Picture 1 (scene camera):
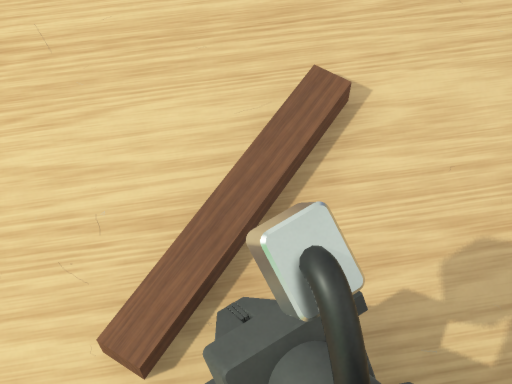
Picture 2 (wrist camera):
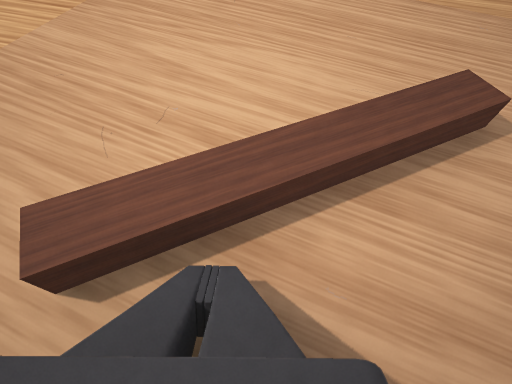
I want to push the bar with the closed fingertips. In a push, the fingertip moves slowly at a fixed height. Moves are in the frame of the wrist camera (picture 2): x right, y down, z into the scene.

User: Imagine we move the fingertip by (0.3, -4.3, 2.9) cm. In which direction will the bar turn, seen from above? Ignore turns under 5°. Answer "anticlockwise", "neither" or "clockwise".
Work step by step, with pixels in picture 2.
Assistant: The push goes from (213, 280) to (228, 170).
In picture 2, it goes mostly up.
The center of mass is at (304, 158). Projected to the push's height, it's at (303, 163).
The push's line passes left of the center of mass.
Pushing up, left of the center of mass, turns it clockwise.
Answer: clockwise
